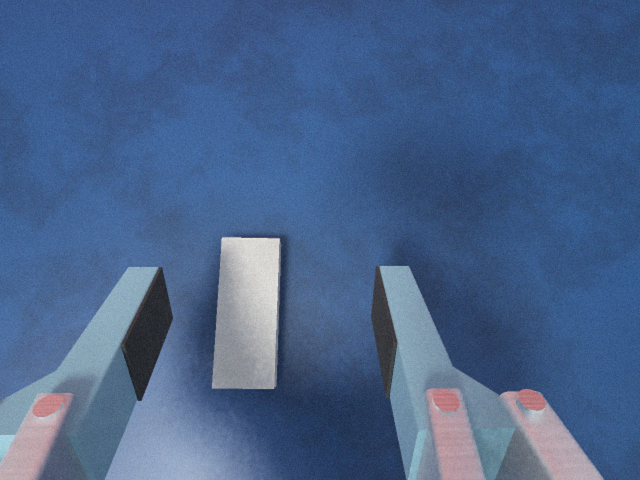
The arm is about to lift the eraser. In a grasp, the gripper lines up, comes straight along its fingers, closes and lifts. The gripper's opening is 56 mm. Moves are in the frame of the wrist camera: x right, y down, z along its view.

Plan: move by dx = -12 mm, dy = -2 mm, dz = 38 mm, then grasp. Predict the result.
It's held firmly, and lifts cleanly.

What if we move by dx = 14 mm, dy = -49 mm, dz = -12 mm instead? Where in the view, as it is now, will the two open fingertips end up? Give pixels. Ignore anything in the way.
[210, 100] and [437, 102]

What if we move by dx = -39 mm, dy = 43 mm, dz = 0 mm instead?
[24, 451] and [231, 448]

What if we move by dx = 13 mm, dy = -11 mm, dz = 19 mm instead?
[230, 252] and [407, 251]
